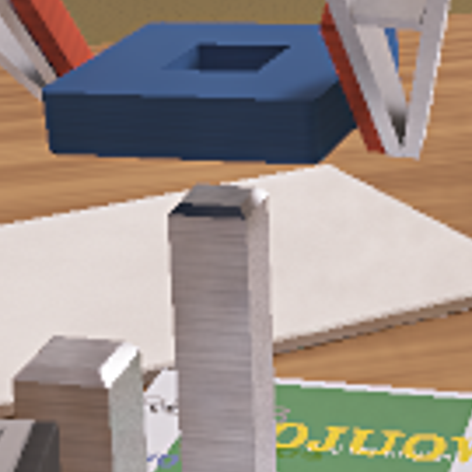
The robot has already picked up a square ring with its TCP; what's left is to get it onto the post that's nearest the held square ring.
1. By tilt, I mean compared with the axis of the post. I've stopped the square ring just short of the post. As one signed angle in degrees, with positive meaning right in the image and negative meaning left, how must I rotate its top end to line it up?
2°
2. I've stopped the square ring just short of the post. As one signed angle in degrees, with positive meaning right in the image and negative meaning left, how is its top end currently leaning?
-2°
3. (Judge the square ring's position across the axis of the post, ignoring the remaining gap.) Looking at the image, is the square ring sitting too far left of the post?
No
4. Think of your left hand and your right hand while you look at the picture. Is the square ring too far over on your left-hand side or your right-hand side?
It's too far over on the right-hand side.
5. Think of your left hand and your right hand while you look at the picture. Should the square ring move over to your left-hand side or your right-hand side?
It should move over to the left-hand side.
